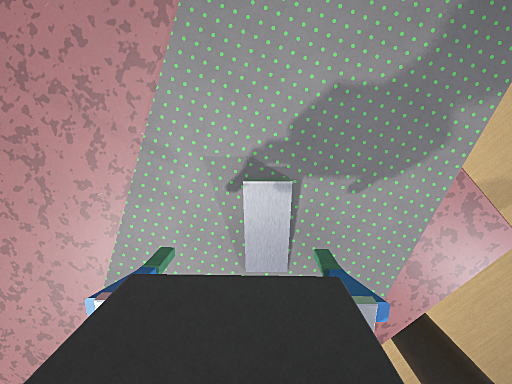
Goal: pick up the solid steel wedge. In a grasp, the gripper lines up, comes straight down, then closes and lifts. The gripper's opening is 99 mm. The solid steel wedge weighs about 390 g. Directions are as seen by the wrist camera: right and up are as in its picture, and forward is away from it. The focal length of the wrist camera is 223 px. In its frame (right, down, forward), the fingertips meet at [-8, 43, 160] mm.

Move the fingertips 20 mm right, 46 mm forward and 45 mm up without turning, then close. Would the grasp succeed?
Yes

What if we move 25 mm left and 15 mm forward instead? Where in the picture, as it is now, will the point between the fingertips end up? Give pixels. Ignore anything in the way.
[212, 247]

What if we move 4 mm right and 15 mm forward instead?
[250, 247]

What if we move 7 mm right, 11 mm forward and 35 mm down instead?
[254, 294]

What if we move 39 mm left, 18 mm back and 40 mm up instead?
[180, 197]

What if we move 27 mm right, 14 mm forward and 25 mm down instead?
[279, 280]

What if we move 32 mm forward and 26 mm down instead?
[246, 272]

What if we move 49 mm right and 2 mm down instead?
[312, 255]

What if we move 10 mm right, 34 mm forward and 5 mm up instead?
[258, 235]
